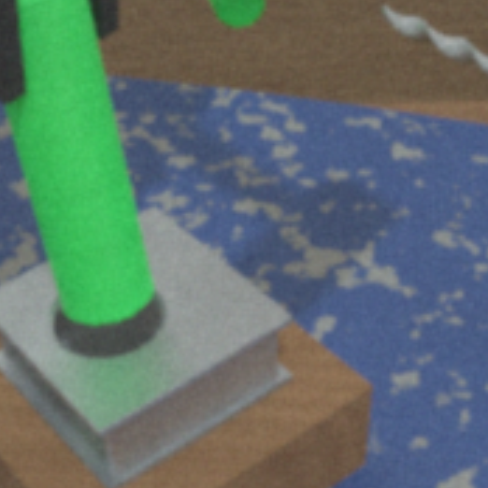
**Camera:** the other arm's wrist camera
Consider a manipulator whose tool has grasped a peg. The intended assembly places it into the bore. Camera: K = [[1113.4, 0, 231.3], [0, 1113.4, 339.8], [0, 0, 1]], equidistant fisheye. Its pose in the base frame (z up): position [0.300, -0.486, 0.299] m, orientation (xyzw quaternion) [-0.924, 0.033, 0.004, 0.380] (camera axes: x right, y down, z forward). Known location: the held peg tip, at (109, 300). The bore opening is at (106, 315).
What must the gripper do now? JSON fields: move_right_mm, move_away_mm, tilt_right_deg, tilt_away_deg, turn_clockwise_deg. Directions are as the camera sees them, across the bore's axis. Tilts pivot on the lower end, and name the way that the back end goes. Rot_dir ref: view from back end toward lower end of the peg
{"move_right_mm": -1.3, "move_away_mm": -1.0, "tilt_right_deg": 5, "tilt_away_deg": -10, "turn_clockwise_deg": 0}
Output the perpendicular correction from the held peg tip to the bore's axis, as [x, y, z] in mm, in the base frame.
[-1.2, -1.2, 0.0]
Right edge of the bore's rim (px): (160, 307)
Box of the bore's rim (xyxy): [52, 278, 160, 354]
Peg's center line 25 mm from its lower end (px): (87, 217)
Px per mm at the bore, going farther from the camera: 2.6
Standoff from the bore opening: 4.2 mm
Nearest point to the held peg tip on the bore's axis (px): (104, 303)
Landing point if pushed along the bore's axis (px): (110, 312)
